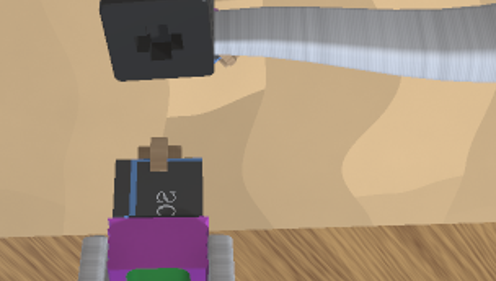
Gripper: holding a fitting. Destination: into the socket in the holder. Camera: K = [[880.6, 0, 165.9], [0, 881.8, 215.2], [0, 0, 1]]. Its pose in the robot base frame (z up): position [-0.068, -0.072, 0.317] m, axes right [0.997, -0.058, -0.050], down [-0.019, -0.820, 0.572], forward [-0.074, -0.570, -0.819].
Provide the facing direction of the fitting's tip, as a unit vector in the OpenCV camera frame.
[0.01, -0.81, 0.58]
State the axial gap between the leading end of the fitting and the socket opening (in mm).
22 mm
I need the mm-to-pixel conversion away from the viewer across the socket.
3.8
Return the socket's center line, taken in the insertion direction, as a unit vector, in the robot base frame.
[0.00, 0.34, -0.94]
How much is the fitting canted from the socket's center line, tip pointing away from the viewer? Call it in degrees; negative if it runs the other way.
0
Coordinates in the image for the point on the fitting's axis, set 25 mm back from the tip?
[158, 262]
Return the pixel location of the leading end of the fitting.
[160, 150]
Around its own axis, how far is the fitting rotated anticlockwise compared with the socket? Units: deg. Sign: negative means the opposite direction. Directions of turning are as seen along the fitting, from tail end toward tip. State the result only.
-4
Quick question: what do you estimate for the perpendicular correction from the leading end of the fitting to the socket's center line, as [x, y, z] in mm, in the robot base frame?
[-0.4, 6.8, 2.4]
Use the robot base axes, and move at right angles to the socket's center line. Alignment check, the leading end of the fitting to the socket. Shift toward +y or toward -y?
+y
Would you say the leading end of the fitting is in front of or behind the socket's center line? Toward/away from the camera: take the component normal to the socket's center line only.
behind
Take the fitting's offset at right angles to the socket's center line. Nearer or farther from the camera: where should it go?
nearer
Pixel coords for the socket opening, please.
[158, 43]
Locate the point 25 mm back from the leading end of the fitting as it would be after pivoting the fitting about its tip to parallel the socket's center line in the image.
[155, 262]
